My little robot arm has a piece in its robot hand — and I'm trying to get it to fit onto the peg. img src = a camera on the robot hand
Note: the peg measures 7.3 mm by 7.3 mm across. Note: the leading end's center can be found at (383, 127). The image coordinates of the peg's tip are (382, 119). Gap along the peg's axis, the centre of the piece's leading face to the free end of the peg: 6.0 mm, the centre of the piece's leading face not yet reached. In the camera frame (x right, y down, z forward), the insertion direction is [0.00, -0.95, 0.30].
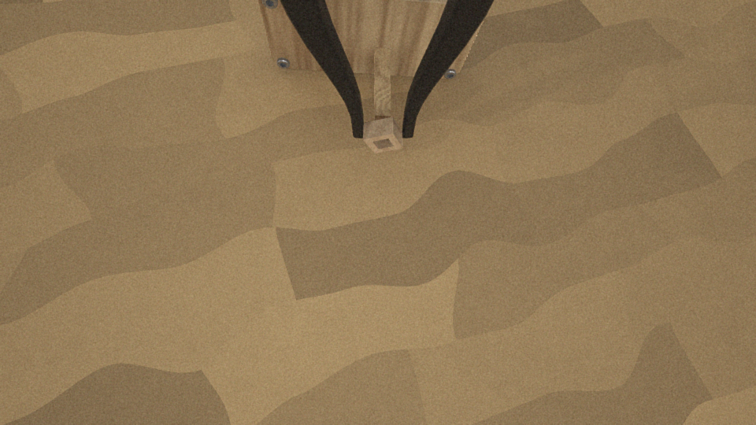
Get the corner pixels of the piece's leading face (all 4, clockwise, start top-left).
(362, 122), (392, 116), (402, 131), (374, 137)

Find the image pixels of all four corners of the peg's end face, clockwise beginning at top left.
(375, 115), (390, 116), (388, 124), (373, 123)

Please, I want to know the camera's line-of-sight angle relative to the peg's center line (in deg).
58.3

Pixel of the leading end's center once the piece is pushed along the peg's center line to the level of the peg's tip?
(383, 115)

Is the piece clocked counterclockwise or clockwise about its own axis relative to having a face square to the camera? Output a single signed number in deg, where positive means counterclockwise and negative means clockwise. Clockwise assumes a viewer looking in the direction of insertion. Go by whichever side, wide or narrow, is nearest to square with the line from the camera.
20.6

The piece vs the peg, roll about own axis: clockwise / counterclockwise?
Counterclockwise

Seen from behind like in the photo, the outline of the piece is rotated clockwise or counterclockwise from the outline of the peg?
counterclockwise

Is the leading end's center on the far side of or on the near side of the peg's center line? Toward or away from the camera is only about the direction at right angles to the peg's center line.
Near side

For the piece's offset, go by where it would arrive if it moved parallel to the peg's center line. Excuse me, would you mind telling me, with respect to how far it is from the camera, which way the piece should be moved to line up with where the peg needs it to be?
Farther from the camera

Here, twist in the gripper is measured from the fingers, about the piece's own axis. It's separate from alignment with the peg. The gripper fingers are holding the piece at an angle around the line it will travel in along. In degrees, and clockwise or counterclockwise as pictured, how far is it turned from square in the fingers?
21.5 degrees, counterclockwise

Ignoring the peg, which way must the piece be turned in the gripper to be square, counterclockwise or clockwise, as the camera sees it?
It must be turned clockwise in the gripper.
